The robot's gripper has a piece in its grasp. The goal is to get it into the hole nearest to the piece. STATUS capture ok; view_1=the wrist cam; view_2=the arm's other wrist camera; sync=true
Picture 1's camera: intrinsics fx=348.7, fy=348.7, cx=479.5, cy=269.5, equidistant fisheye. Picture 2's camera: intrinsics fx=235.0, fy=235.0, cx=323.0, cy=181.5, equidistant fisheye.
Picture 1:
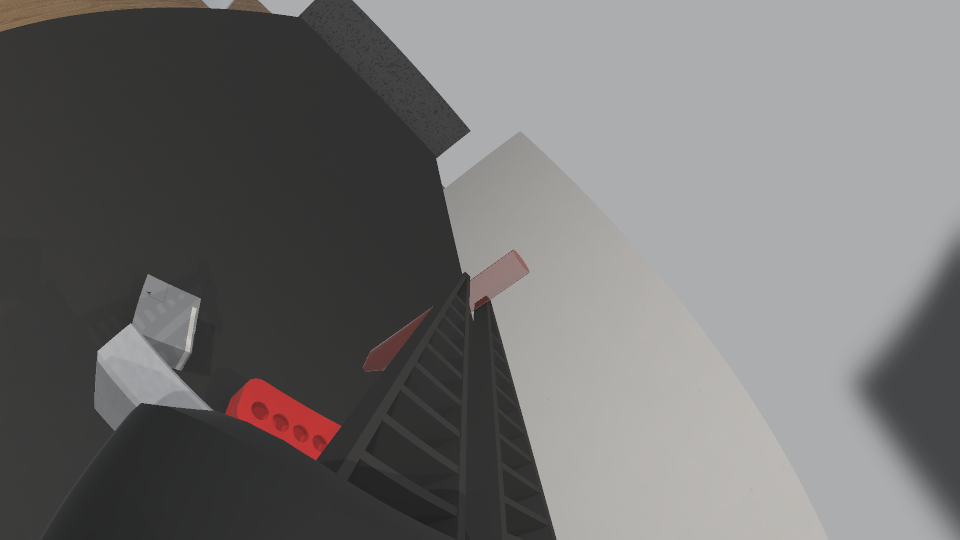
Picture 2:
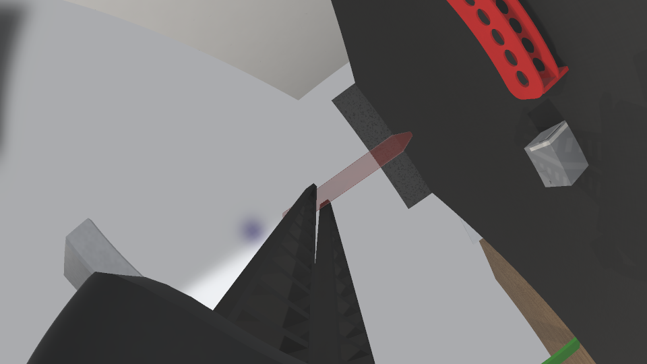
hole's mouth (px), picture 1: (280, 422)
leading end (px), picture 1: (364, 368)
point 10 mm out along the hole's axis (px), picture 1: (287, 417)
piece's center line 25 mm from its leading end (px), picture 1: (401, 344)
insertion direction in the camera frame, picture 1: [-0.79, 0.56, 0.25]
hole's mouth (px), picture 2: (510, 58)
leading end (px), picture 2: (411, 133)
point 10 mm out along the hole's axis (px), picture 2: (501, 64)
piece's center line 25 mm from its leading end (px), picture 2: (374, 159)
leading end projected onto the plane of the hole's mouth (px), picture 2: (514, 58)
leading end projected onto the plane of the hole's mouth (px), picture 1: (278, 426)

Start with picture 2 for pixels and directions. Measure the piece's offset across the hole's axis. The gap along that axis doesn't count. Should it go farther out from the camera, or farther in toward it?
Farther out from the camera, 3 mm.

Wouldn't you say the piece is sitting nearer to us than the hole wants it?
Yes
